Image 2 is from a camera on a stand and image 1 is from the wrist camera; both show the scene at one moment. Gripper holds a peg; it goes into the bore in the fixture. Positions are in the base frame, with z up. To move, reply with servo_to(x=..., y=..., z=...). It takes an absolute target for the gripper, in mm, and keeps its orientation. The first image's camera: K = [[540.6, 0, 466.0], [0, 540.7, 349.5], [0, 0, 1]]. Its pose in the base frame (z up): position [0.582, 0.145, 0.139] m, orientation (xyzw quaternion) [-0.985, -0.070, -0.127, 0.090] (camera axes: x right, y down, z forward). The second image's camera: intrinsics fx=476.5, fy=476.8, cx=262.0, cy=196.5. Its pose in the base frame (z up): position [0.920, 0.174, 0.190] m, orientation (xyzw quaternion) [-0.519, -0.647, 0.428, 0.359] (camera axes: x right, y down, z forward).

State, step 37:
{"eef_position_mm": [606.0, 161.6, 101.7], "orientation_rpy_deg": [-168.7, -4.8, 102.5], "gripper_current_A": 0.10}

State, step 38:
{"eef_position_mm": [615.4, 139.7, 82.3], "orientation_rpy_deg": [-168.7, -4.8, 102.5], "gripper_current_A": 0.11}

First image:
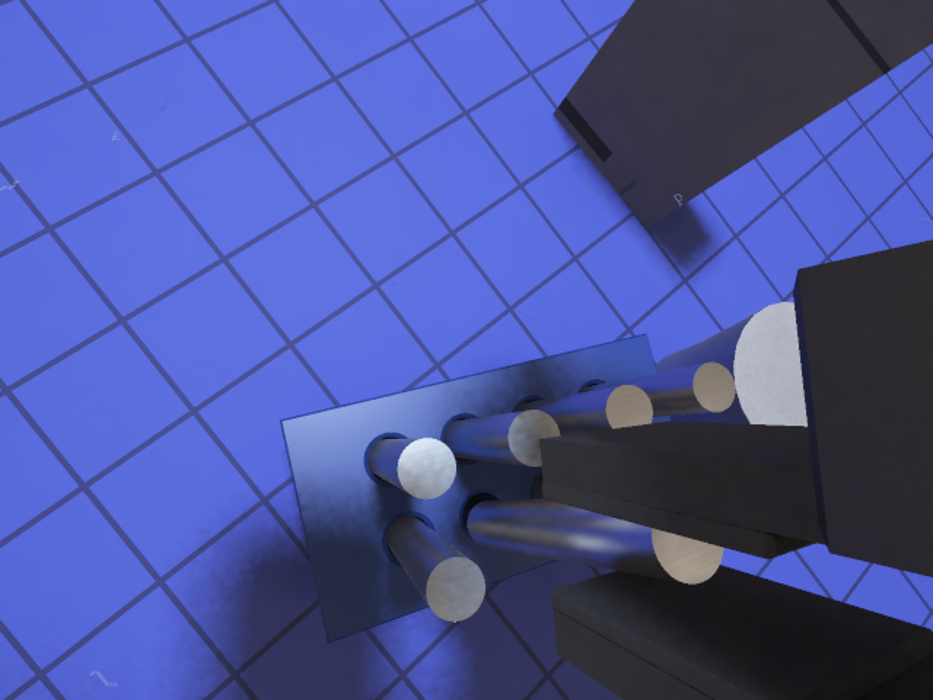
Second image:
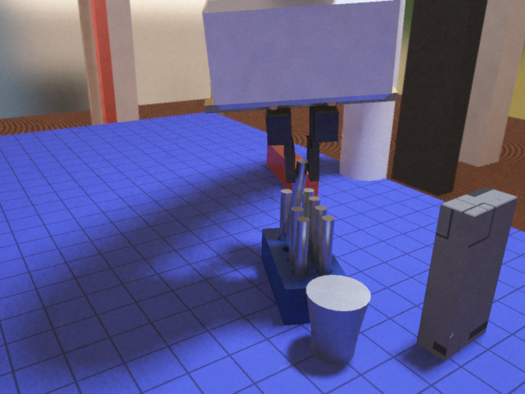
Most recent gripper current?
0.11 A
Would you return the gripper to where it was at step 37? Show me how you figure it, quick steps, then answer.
Now at [615.4, 139.7, 82.3]
Move by [-9.4, 21.9, 19.4]
x: 615.4 - 9.4 = 606.0
y: 139.7 + 21.9 = 161.6
z: 82.3 + 19.4 = 101.7
Final answer: servo_to(x=606.0, y=161.6, z=101.7)
